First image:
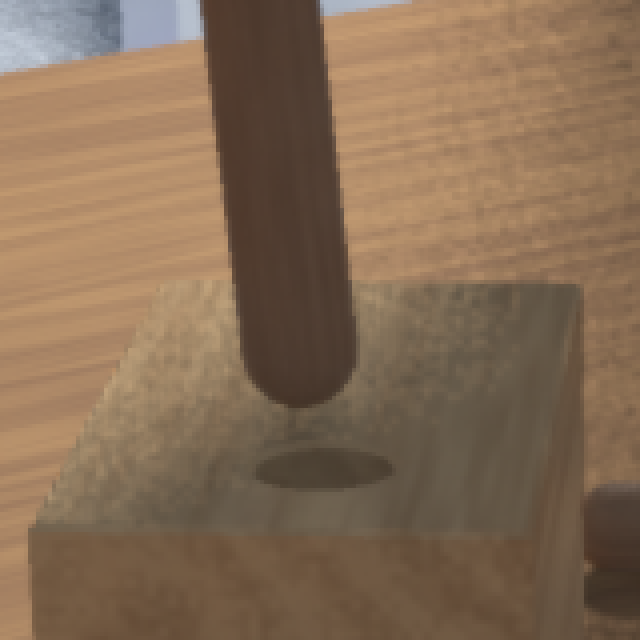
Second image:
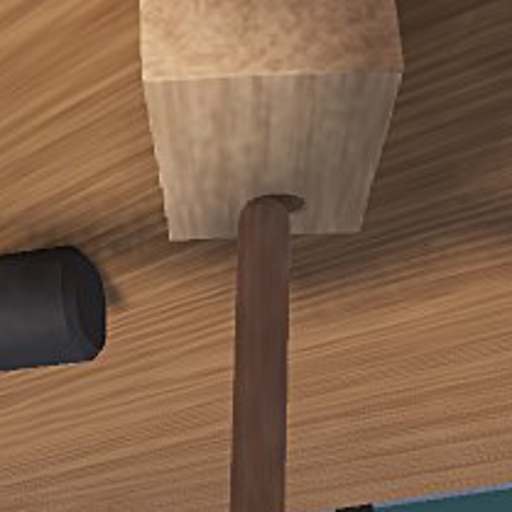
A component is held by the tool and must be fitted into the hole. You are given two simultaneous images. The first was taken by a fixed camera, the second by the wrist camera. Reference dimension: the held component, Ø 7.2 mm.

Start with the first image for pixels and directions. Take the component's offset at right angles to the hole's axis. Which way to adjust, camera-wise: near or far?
Near.
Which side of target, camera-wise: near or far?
Far.
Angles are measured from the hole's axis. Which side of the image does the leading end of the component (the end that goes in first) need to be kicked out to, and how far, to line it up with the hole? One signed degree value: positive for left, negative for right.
5°
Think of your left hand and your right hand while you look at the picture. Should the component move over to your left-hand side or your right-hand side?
It should move over to the right-hand side.
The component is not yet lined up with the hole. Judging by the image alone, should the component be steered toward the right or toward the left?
Toward the right
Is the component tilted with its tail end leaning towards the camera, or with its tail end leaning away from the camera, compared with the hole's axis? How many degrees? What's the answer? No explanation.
away, 1°
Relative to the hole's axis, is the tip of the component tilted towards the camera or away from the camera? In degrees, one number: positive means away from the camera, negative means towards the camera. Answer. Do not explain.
-1
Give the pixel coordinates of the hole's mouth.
[323, 464]
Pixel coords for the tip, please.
[306, 404]
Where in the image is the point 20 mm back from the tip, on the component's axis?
[270, 90]
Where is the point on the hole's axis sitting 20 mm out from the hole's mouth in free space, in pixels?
[314, 144]
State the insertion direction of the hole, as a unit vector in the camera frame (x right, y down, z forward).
[0.01, 0.94, 0.34]
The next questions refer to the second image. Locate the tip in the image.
[264, 200]
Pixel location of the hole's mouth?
[275, 207]
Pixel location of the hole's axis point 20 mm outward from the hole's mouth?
[284, 335]
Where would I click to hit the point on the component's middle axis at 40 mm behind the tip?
[257, 479]
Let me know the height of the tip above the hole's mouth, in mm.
1.7 mm
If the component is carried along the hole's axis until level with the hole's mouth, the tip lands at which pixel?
[263, 189]
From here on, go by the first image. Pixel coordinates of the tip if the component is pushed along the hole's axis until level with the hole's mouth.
[306, 429]
